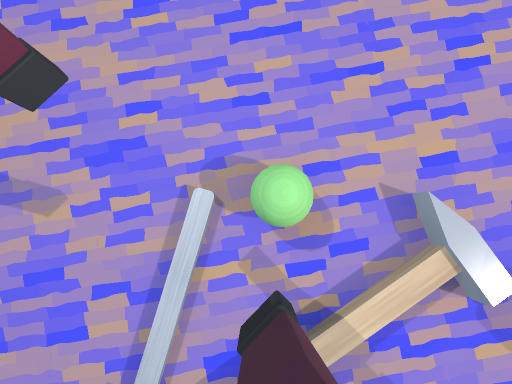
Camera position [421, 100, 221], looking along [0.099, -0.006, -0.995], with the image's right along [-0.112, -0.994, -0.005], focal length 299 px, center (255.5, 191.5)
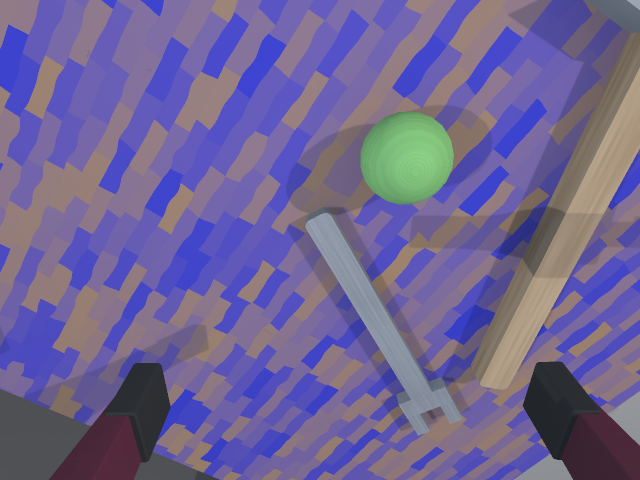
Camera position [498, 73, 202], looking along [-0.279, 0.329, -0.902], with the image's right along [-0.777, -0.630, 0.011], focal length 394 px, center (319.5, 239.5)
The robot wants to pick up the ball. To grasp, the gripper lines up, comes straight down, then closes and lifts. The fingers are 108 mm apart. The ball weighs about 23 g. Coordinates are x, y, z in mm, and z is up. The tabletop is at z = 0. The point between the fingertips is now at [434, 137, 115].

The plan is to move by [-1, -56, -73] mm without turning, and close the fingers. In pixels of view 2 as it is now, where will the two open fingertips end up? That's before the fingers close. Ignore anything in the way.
[295, 174] and [551, 174]

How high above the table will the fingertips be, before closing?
41 mm

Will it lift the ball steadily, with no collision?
No

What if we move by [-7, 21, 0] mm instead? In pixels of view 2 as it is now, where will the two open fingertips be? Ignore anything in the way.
[153, 434] and [489, 432]

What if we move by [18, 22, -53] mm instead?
[146, 300] and [400, 300]

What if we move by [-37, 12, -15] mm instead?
[252, 420] and [545, 418]

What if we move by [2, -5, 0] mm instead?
[169, 372] and [537, 370]

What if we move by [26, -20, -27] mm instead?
[154, 250] and [486, 251]

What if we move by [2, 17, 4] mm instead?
[129, 426] and [486, 424]
